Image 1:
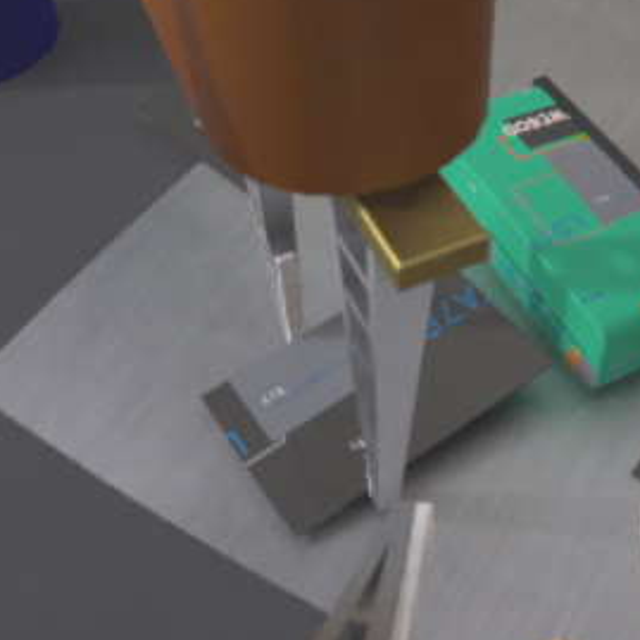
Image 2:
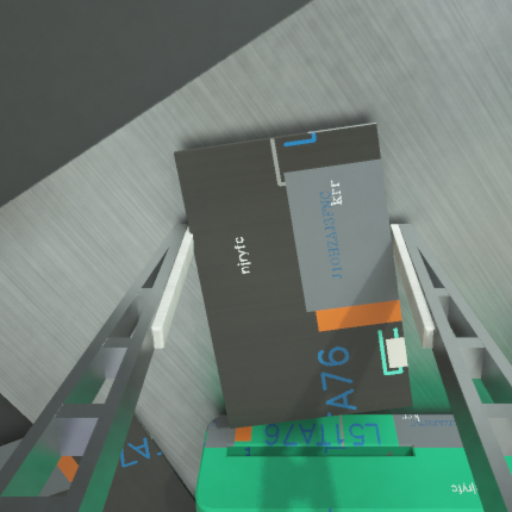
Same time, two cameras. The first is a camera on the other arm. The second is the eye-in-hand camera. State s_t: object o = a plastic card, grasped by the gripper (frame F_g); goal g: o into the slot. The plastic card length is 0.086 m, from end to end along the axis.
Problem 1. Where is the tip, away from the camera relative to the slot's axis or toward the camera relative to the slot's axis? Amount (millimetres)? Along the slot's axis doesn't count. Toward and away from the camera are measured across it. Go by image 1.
toward, 0.1 mm
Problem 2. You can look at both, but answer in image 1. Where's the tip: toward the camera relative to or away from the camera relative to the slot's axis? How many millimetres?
toward, 0.1 mm
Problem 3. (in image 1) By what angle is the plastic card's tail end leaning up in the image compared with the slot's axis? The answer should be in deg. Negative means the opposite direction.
-10.8
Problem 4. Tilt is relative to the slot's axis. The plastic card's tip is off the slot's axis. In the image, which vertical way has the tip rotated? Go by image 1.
Up
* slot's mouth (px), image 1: (532, 290)
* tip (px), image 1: (494, 304)
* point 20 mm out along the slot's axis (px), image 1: (474, 313)
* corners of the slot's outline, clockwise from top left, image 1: (487, 228), (584, 351), (583, 357), (487, 235)
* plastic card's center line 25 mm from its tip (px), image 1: (425, 349)
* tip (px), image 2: (320, 416)
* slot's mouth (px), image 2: (320, 450)
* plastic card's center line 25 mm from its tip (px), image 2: (308, 341)
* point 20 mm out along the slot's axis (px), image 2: (321, 398)
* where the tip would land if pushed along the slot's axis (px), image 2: (320, 450)
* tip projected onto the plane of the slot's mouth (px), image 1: (532, 289)
